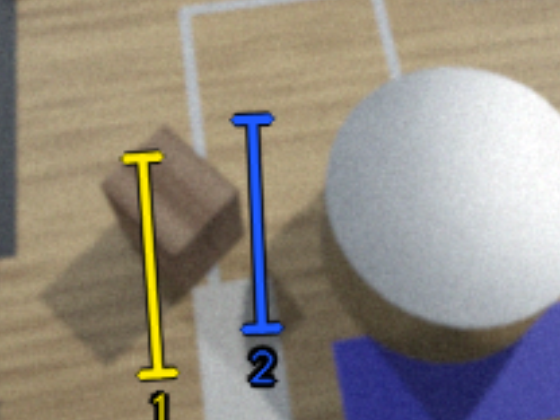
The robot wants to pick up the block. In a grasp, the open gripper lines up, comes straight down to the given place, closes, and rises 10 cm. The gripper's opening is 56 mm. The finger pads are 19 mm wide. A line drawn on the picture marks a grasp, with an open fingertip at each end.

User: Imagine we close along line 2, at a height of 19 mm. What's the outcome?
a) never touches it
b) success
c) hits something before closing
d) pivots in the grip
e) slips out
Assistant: e
